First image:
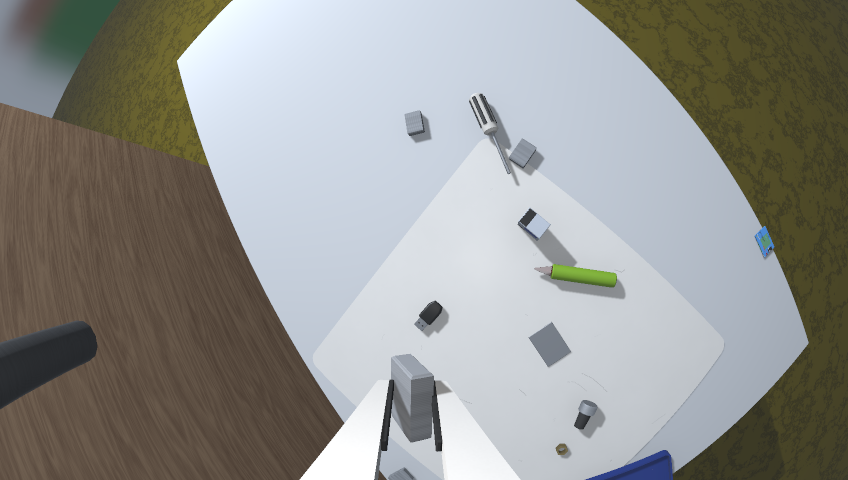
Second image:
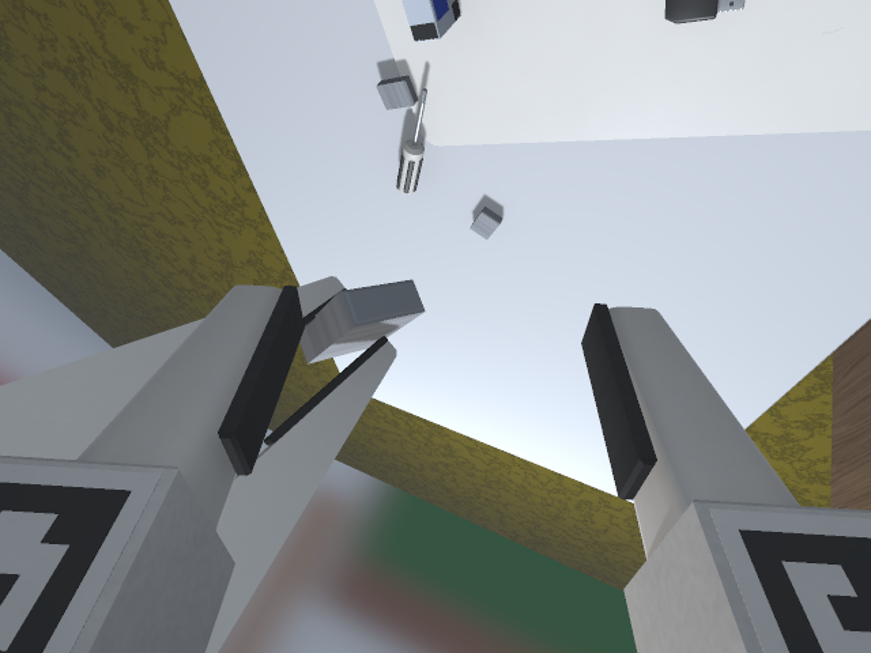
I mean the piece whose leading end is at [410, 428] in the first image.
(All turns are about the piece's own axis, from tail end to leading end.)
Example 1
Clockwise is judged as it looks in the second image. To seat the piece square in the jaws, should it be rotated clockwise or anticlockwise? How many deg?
anticlockwise, 23 deg
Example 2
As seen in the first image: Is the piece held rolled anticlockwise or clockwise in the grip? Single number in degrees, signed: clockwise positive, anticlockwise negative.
-23
